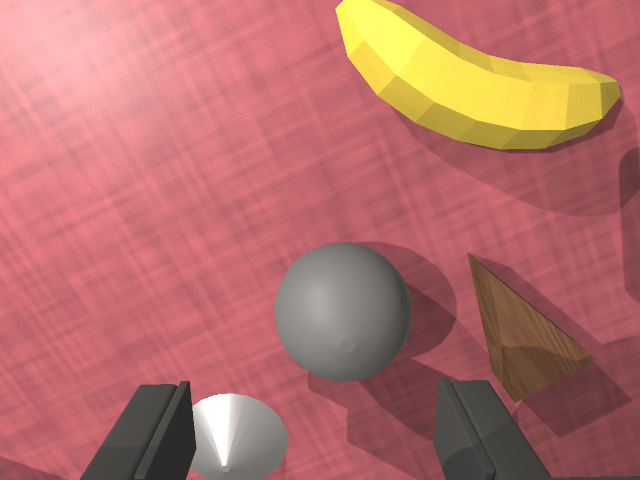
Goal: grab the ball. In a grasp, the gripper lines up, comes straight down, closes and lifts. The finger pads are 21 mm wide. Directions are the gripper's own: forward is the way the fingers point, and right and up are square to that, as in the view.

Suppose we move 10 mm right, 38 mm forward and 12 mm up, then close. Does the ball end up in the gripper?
Yes.

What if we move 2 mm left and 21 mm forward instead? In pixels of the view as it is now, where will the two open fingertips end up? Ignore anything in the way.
(204, 369) and (409, 367)
